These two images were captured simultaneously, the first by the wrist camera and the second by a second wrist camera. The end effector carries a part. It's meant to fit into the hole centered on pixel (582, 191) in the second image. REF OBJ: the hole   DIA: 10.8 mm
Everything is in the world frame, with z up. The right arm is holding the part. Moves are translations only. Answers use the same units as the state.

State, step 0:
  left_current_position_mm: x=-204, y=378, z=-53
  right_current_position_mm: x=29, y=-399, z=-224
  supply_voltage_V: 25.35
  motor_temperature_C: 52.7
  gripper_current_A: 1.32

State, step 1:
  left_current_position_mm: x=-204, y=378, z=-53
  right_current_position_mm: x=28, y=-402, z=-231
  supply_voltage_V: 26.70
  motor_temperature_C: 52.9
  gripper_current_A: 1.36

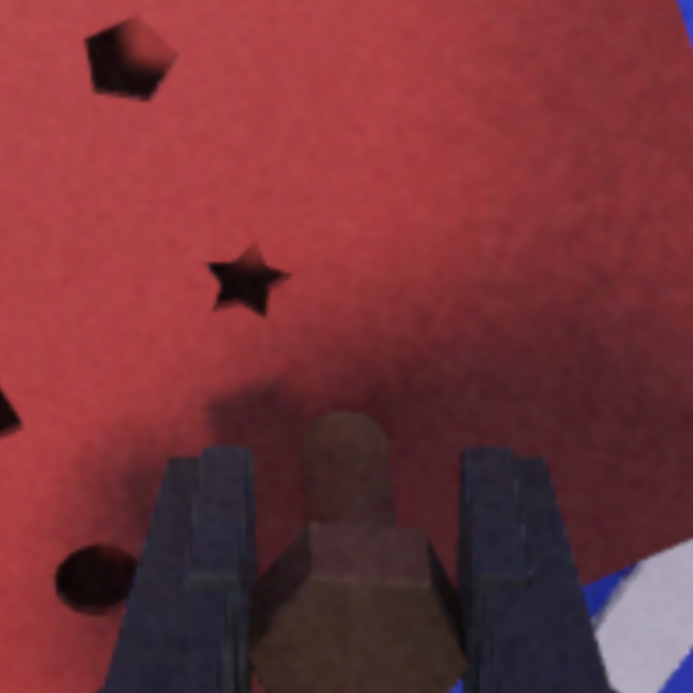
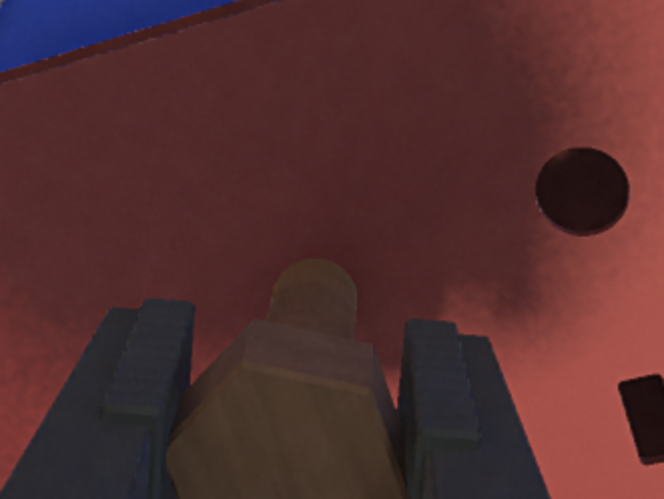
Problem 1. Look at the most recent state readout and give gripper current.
1.36 A
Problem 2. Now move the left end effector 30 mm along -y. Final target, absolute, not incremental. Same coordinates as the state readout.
x=-204, y=348, z=-53
